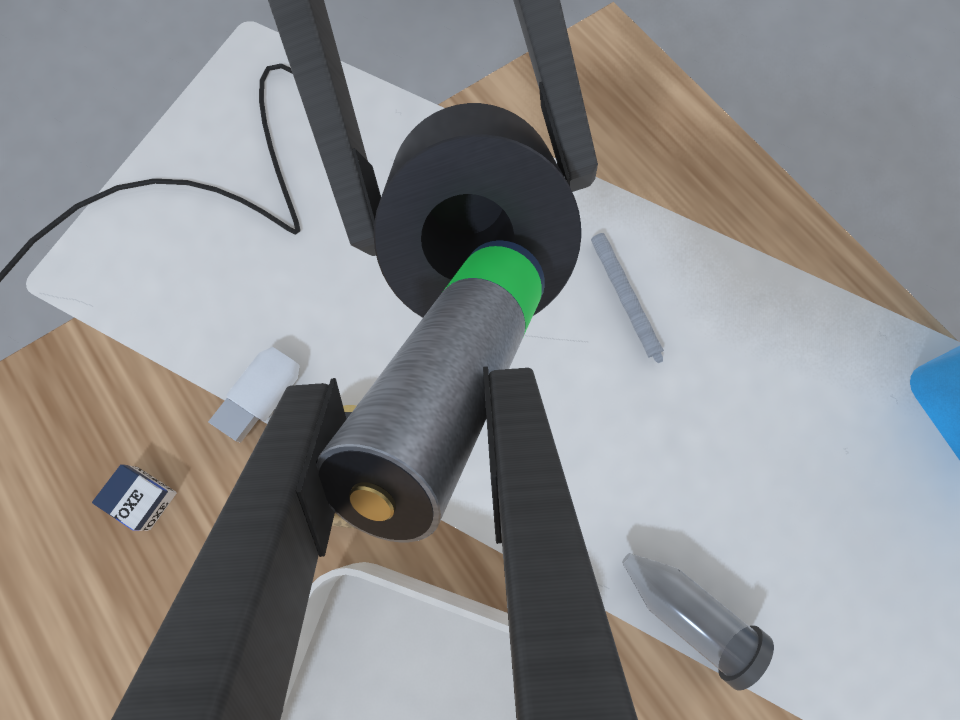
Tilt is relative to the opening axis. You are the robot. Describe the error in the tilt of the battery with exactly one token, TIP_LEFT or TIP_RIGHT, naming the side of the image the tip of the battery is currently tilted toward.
TIP_RIGHT

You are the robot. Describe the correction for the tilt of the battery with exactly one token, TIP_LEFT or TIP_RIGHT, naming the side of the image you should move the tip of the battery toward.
TIP_LEFT

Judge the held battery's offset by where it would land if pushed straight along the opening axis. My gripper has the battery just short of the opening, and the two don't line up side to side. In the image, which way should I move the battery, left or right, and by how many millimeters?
Left, 7.1 mm

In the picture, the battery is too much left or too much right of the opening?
Too much right

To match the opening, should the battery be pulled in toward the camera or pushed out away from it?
Pulled in
